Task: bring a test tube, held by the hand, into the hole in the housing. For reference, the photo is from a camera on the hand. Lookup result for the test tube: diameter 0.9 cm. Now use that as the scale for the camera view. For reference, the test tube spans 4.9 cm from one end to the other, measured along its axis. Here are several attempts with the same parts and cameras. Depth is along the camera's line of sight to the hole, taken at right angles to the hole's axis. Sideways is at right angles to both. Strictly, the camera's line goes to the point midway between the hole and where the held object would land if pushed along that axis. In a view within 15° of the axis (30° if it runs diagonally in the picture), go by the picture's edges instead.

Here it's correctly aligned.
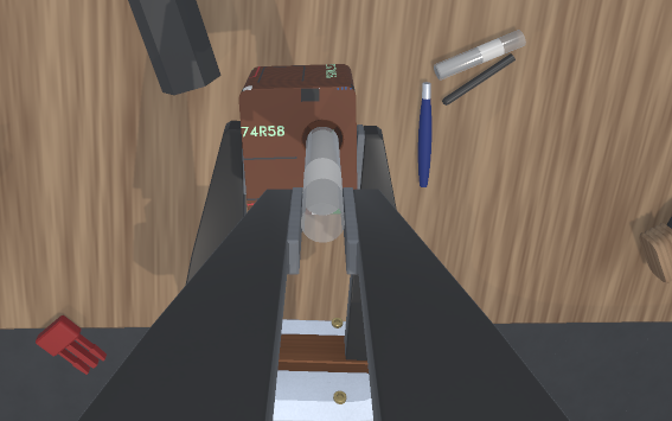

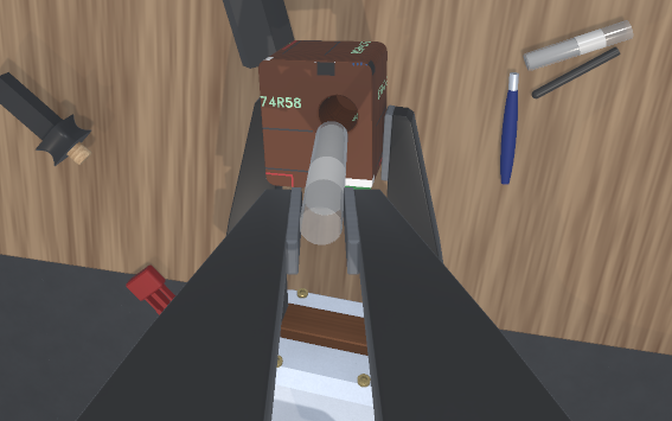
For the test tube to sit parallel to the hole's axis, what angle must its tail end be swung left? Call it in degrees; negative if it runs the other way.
11

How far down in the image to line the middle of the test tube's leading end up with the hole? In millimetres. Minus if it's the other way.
-5.2
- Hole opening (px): [337, 115]
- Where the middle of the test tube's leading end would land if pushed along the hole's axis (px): [333, 132]
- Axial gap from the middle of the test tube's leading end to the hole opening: 2.1 mm

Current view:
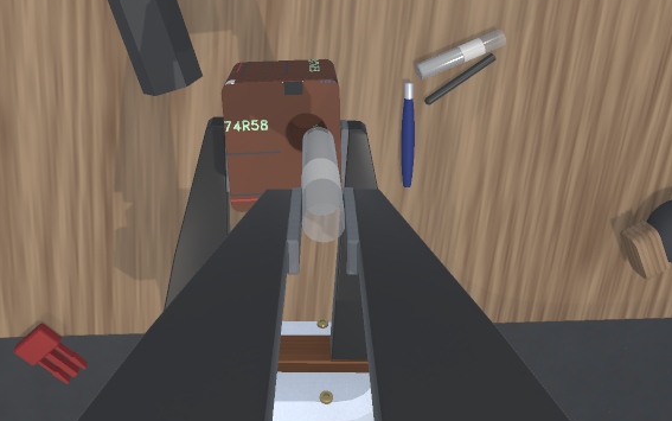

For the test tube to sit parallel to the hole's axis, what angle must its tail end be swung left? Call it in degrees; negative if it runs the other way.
0

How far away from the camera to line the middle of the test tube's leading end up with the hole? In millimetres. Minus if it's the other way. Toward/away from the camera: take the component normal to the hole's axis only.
-2.3
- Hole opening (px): [306, 133]
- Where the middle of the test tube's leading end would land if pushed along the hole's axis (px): [318, 140]
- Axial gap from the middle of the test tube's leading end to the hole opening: 0.2 mm

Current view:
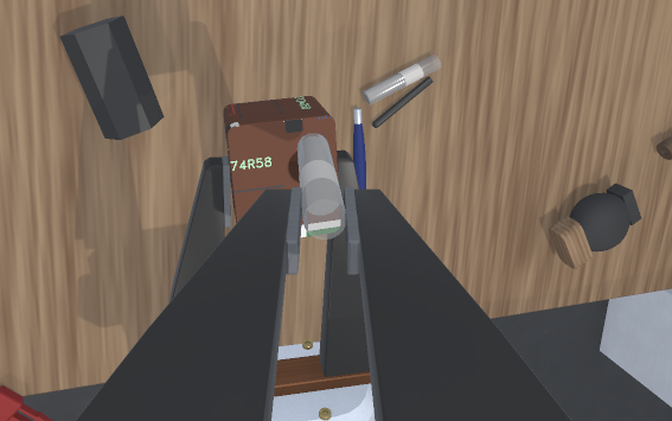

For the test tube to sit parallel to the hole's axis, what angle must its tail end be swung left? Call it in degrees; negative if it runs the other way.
-7

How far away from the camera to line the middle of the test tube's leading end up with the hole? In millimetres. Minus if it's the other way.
8.6
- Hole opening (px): [306, 166]
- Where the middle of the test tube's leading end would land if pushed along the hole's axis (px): [305, 136]
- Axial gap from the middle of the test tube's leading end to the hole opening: 11.1 mm

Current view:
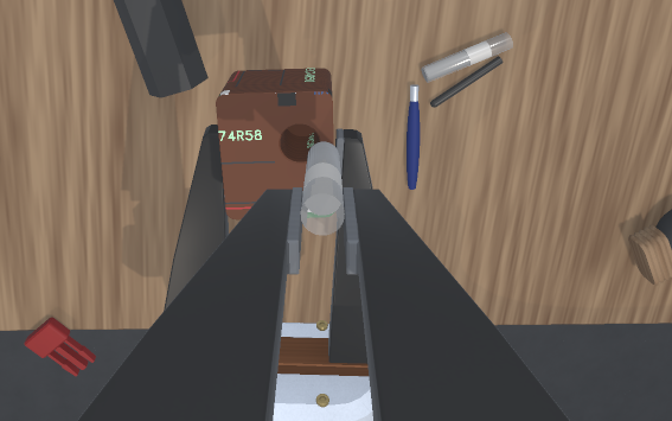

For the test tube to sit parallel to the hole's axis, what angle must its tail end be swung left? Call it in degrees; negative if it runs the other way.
-1

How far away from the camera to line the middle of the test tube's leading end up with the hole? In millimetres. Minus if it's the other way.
-3.2
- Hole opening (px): [299, 144]
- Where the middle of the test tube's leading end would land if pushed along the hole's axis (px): [323, 155]
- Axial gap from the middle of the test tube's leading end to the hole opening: 0.7 mm

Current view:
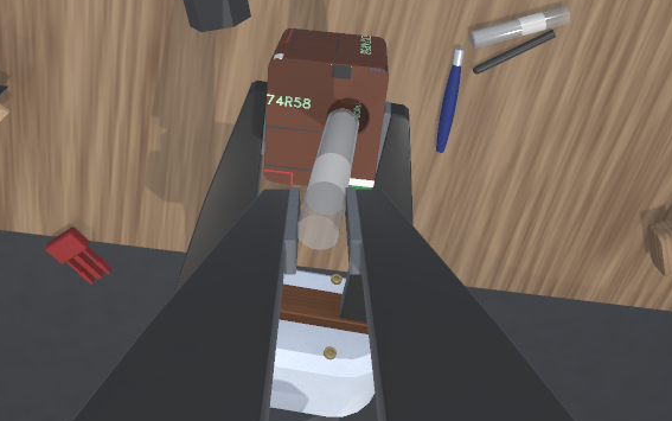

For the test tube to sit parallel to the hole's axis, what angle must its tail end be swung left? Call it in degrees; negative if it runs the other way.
-3

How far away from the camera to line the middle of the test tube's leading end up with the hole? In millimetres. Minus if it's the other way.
-1.1
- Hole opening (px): [348, 117]
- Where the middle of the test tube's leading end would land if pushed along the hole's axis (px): [343, 120]
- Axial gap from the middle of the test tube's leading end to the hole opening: 0.5 mm

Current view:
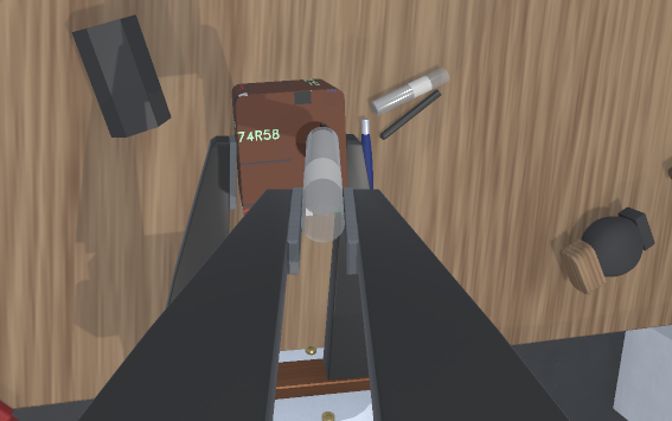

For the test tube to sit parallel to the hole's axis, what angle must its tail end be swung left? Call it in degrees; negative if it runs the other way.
-11

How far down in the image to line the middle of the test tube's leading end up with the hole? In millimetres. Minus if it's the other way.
2.5
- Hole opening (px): [314, 140]
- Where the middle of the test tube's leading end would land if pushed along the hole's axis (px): [315, 132]
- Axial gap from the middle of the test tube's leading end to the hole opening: 11.1 mm

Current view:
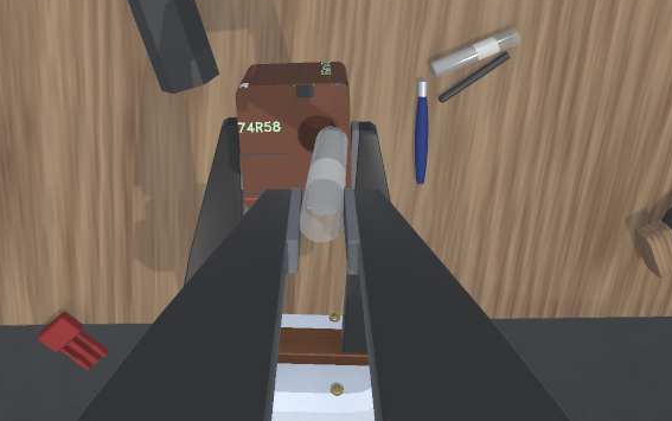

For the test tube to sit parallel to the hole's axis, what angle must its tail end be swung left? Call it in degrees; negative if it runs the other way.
-4

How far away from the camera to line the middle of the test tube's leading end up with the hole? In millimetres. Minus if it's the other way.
0.2
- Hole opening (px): [317, 135]
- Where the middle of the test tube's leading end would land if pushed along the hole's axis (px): [331, 134]
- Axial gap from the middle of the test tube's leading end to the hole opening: 4.9 mm
